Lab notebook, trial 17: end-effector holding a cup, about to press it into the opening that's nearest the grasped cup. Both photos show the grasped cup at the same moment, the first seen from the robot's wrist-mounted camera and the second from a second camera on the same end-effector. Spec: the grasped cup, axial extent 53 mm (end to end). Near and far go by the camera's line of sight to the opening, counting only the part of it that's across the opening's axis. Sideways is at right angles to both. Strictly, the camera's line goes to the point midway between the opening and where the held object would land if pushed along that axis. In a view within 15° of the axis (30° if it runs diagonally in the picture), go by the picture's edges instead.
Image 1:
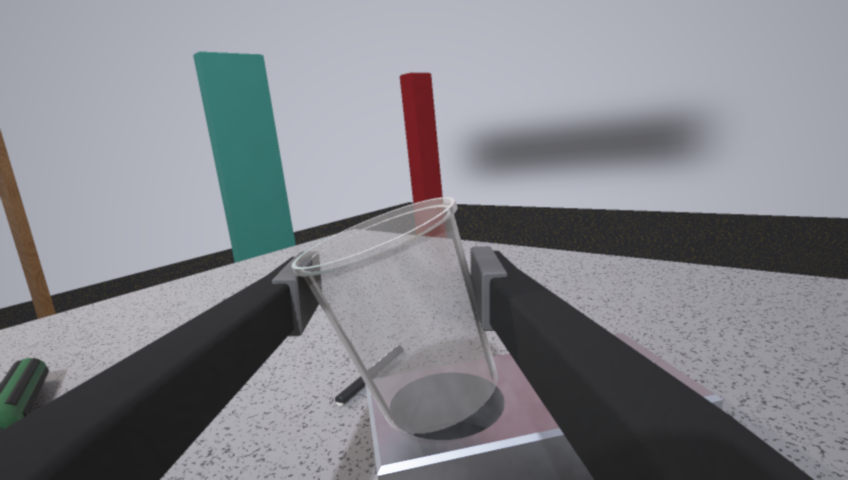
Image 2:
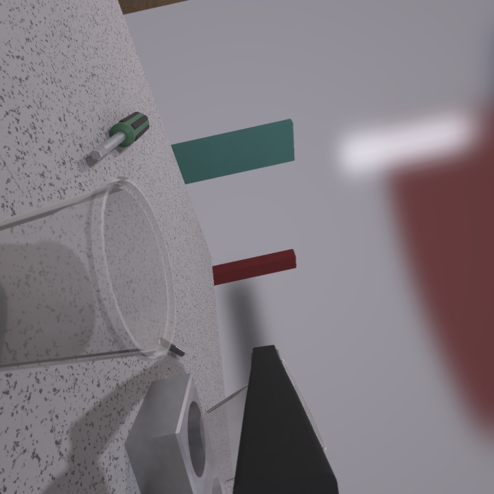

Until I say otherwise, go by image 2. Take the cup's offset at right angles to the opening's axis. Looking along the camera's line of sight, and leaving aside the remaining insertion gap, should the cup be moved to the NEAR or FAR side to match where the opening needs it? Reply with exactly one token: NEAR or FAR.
FAR
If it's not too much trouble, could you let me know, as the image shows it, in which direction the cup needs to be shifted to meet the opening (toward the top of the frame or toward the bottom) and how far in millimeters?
Toward the top of the frame, 6.1 mm
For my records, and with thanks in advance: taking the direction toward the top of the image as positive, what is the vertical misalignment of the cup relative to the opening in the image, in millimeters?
-6.1 mm
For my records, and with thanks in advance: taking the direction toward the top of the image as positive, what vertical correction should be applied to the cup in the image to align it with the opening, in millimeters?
+6.1 mm
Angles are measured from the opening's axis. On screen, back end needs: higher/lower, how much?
Lower, 13°
